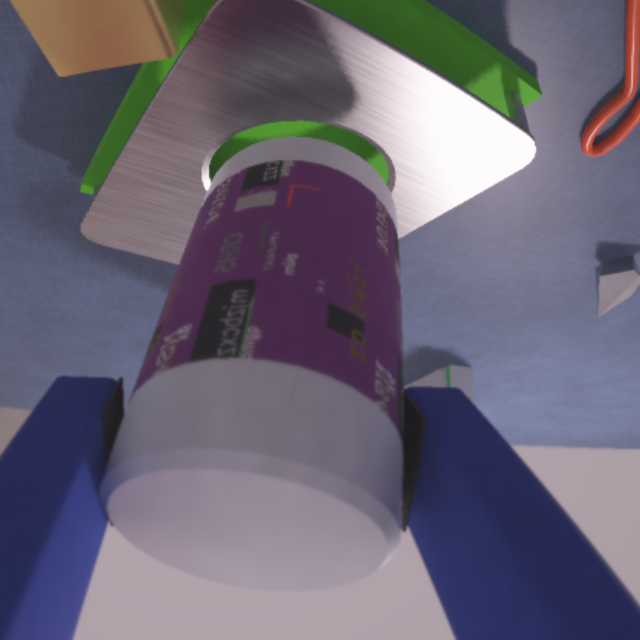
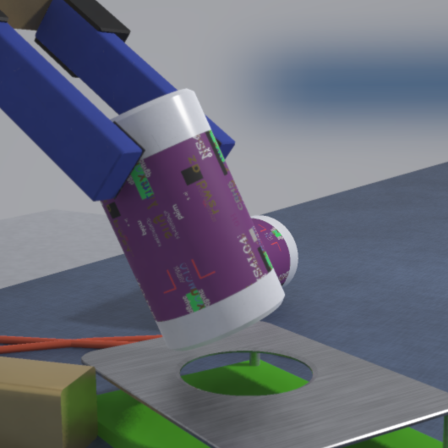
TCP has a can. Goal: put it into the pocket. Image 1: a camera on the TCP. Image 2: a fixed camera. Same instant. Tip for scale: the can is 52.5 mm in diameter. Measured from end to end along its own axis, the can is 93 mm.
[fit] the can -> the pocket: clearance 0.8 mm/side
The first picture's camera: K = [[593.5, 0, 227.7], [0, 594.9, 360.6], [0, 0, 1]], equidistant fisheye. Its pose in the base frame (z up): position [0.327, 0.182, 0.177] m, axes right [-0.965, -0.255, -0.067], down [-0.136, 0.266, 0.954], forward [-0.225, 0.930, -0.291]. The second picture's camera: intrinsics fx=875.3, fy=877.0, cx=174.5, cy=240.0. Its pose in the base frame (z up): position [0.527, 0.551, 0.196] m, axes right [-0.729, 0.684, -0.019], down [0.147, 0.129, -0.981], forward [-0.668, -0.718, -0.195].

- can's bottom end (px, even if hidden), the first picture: (300, 218)
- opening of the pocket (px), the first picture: (298, 181)
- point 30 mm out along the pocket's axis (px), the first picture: (297, 270)
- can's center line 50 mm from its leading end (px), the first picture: (278, 355)
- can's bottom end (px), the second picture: (227, 324)
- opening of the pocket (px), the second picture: (245, 369)
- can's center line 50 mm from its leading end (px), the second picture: (176, 212)
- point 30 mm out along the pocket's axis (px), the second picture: (245, 298)
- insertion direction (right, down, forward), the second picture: [0.02, 0.98, 0.19]
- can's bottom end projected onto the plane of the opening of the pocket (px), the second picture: (227, 366)
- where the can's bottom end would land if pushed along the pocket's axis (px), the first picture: (301, 165)

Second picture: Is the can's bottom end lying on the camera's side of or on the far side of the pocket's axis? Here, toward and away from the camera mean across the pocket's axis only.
far side

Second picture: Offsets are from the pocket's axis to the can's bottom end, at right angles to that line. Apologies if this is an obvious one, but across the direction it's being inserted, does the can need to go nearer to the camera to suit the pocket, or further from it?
nearer

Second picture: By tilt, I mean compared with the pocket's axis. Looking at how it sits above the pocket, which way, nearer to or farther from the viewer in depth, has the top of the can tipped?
Away from the viewer

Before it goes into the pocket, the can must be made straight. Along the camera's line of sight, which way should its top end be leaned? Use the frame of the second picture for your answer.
Toward the camera

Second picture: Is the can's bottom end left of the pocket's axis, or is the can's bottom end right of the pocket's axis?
left

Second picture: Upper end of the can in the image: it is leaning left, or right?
left

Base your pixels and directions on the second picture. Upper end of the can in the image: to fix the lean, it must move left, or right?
right

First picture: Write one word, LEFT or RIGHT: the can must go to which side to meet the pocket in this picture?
LEFT

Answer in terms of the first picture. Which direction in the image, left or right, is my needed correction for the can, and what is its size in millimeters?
Left, 0.7 mm
